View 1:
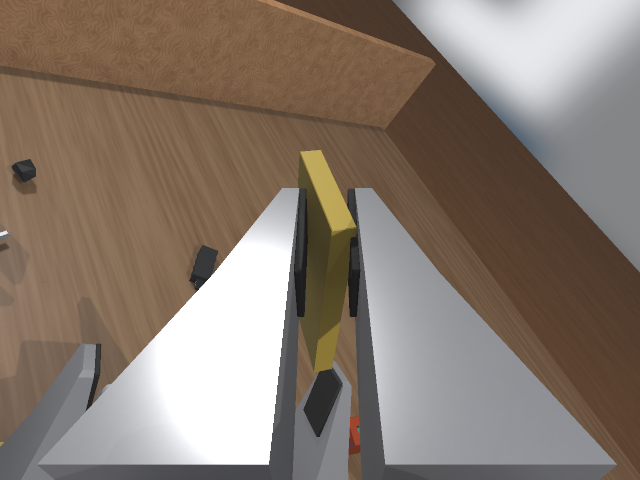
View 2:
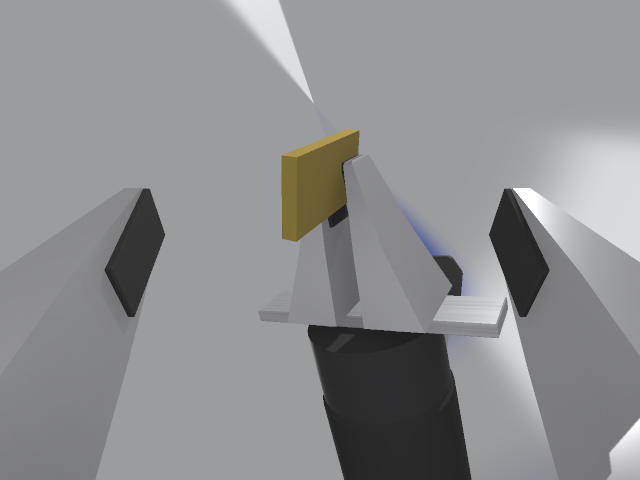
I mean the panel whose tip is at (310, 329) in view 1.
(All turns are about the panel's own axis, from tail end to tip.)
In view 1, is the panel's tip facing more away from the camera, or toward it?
away
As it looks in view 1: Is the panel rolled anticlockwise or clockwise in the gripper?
anticlockwise
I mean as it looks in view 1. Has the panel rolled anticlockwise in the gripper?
yes
